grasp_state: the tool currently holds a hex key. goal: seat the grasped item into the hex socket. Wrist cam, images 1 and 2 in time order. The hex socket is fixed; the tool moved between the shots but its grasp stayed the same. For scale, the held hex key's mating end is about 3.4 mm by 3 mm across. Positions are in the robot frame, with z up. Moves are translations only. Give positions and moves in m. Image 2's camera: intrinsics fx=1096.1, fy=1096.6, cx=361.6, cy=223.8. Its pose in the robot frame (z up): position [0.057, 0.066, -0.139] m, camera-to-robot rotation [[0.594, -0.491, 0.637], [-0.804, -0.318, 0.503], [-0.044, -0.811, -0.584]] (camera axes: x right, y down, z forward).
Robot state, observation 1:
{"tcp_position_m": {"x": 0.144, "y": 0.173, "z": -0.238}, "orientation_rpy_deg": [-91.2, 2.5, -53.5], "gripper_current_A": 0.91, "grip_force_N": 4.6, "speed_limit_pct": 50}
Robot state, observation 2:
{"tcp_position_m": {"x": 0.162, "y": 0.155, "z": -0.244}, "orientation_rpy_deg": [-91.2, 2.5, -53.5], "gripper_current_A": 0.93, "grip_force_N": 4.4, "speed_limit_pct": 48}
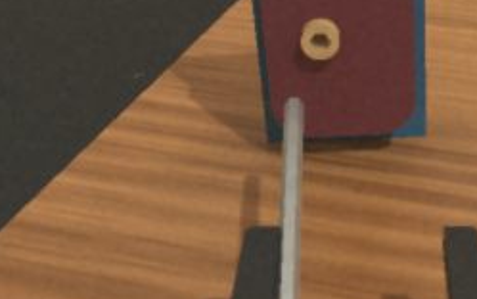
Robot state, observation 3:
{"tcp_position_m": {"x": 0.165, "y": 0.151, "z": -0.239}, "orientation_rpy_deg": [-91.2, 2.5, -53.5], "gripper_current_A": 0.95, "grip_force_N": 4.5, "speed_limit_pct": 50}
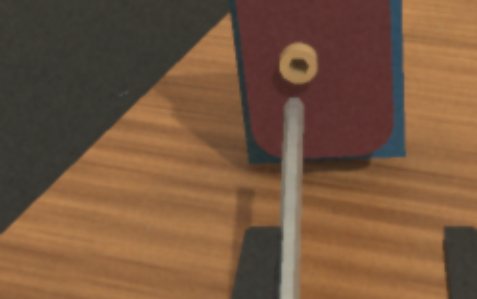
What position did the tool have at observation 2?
{"x": 0.162, "y": 0.155, "z": -0.244}

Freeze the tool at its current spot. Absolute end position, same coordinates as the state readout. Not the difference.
{"x": 0.165, "y": 0.151, "z": -0.239}

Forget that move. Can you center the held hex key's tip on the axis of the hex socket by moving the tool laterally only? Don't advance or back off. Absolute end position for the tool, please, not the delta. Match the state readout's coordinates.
{"x": 0.165, "y": 0.151, "z": -0.240}
